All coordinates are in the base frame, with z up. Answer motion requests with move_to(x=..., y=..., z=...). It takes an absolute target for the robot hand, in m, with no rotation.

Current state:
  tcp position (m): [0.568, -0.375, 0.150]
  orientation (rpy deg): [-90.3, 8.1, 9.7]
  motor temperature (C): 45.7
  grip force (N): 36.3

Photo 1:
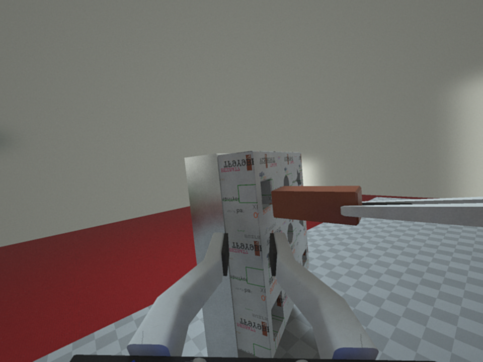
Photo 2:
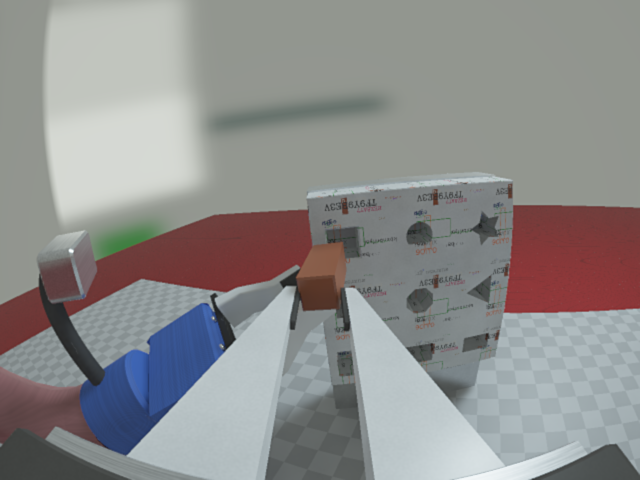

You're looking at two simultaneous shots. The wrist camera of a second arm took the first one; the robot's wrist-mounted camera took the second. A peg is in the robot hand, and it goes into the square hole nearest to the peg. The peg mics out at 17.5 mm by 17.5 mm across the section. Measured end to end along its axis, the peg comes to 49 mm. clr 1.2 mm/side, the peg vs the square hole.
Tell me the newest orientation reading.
[-90.3, 8.1, 9.7]
